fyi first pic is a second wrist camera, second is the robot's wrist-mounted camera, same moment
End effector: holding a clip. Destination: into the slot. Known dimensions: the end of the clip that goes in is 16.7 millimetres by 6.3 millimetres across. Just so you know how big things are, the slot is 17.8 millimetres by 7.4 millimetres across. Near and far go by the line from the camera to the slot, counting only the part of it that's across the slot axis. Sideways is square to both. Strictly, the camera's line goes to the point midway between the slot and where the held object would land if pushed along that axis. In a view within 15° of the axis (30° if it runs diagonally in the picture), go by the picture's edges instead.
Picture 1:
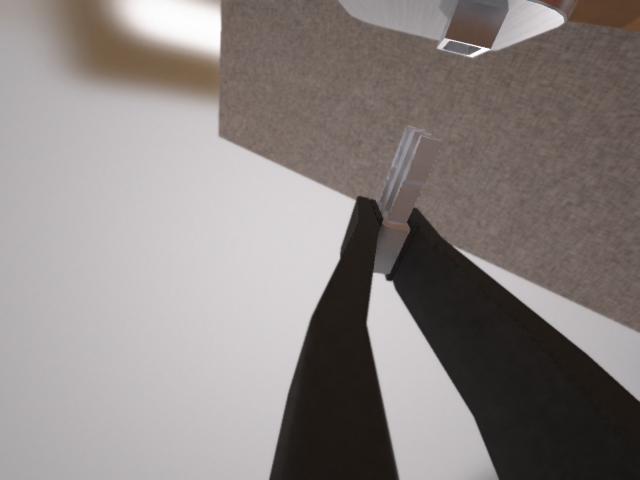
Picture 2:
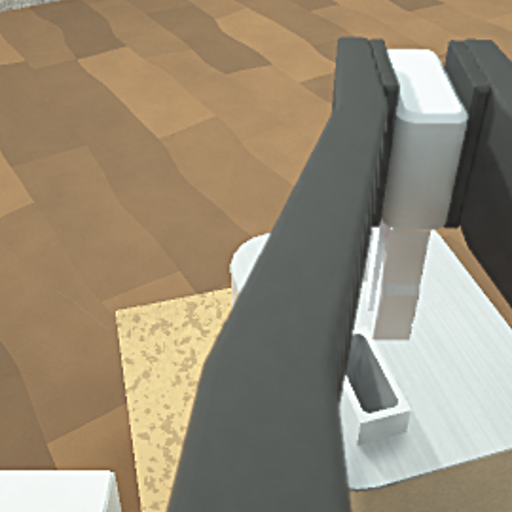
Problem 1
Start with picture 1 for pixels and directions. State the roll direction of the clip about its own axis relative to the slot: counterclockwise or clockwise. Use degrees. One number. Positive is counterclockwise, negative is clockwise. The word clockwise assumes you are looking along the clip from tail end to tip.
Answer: -16
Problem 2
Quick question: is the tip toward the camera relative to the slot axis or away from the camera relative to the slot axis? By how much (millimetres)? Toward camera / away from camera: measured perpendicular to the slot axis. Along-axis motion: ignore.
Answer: Toward, 2.6 mm
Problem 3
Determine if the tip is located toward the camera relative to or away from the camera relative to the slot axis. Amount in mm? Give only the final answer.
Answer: Toward, 2.6 mm
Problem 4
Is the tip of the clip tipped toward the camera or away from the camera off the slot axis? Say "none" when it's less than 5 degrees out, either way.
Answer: none
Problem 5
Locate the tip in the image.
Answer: (423, 132)
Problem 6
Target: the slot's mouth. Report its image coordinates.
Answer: (460, 48)
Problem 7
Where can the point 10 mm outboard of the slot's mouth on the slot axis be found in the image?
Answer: (441, 92)
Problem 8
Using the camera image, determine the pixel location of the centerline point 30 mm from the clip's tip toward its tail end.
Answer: (386, 222)
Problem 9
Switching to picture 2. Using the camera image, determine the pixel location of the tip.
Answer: (384, 306)
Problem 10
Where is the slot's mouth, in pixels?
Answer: (363, 371)
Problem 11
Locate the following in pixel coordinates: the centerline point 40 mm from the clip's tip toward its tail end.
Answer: (415, 109)
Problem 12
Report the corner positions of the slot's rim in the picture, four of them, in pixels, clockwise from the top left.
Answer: (329, 339), (363, 332), (401, 405), (364, 414)
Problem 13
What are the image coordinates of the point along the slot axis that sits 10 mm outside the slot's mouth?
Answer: (368, 336)
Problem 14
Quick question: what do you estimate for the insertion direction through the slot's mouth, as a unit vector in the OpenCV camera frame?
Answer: [-0.02, 0.84, 0.54]
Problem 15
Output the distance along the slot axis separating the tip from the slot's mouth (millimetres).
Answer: 20.5 mm
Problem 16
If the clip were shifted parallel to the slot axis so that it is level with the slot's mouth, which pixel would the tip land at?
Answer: (372, 381)
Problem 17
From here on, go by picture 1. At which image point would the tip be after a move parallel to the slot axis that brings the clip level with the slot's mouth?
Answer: (458, 46)
